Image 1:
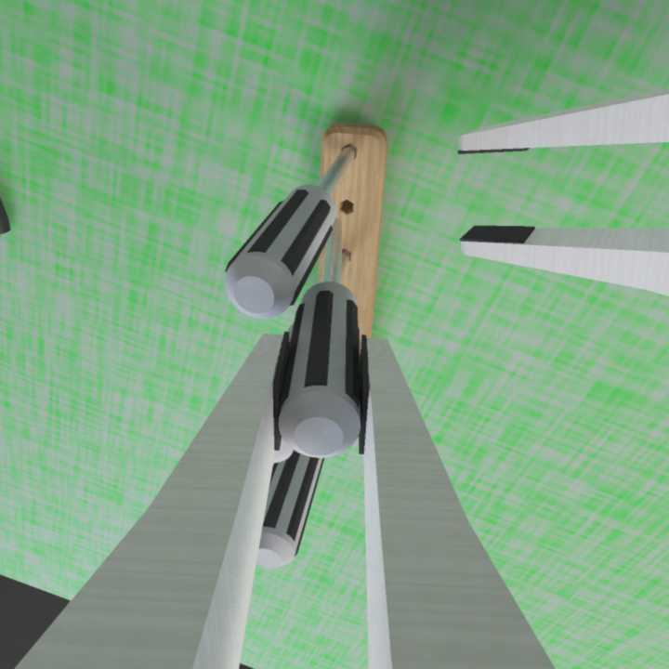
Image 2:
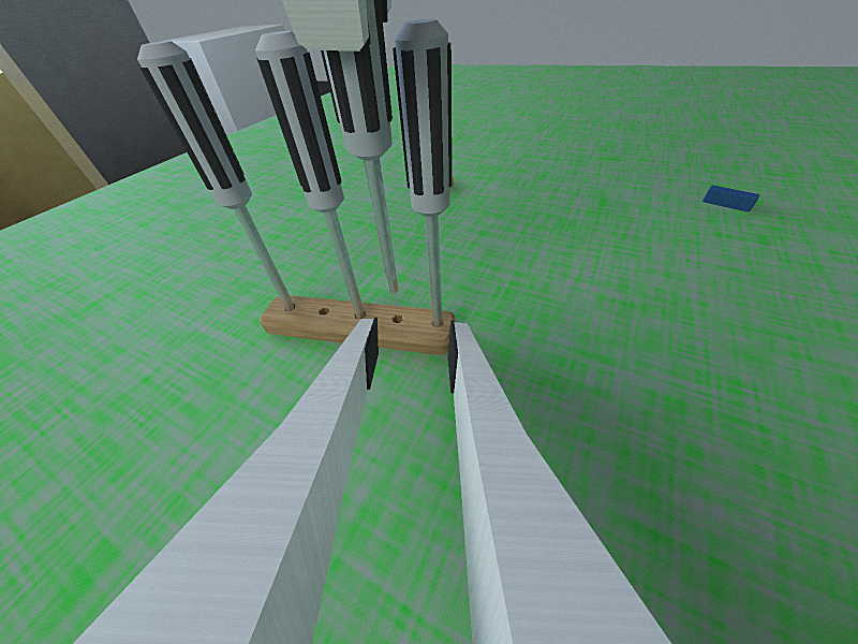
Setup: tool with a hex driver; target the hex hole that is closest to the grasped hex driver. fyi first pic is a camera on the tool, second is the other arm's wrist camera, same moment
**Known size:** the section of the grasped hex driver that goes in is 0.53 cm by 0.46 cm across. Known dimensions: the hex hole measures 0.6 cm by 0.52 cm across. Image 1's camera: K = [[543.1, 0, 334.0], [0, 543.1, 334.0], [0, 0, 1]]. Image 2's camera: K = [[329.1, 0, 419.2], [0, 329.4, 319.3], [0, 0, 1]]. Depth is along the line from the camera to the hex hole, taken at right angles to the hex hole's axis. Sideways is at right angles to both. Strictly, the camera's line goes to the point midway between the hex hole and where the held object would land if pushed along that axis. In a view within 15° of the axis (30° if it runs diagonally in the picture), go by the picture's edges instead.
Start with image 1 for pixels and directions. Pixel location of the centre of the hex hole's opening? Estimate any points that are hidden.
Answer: (346,206)
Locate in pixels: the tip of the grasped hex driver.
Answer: (335,223)
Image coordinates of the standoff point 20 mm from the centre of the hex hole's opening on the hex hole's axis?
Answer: (337,224)
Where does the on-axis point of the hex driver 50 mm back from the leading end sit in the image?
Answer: (331,275)
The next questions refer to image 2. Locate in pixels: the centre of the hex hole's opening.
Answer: (397,318)
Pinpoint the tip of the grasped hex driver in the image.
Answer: (393,290)
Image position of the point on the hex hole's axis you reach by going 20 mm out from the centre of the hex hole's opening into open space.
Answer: (392,290)
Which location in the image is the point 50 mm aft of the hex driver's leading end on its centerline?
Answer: (378,203)
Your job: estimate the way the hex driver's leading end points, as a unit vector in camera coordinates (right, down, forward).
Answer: [0.04, 0.56, 0.83]
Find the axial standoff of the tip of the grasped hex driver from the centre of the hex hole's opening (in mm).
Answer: 19.6 mm
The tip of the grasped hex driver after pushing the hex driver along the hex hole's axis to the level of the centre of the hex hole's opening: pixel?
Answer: (398,317)
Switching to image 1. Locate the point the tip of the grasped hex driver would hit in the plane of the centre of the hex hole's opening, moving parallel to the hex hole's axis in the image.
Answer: (344,206)
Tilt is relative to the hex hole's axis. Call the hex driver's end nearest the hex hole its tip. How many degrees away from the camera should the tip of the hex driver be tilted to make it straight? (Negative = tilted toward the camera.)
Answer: -7.5°
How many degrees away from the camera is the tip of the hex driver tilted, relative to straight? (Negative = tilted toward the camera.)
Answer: 7.5°
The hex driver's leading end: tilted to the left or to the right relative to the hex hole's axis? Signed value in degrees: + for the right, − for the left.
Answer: -6.7
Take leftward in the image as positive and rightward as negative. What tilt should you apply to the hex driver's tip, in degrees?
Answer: -6.7°
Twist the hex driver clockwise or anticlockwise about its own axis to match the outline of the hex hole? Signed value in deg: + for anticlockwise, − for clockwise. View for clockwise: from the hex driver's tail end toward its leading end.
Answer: -0.6
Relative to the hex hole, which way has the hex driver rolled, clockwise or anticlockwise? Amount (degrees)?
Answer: Anticlockwise, 0.6°
